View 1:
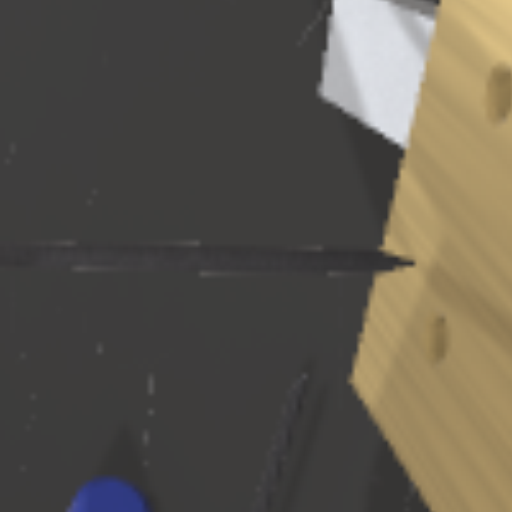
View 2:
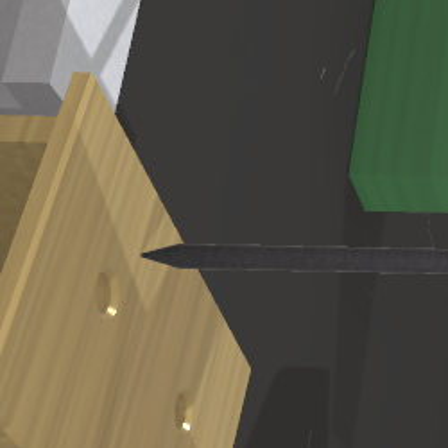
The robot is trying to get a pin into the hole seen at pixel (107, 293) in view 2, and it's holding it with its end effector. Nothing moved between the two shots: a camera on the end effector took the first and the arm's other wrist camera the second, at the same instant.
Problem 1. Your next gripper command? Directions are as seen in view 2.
Shift the pin 3.5 mm toward the bottom of the picture and 6.8 mm toward the viewer. Then slide it straight in.
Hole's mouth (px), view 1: (435, 338)
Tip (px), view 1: (414, 262)
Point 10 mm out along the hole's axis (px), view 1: (314, 336)
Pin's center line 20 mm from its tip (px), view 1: (178, 258)
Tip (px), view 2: (141, 255)
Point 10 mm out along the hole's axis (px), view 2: (221, 295)
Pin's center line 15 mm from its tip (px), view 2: (303, 258)
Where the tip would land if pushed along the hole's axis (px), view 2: (139, 255)
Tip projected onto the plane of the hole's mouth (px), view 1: (415, 262)
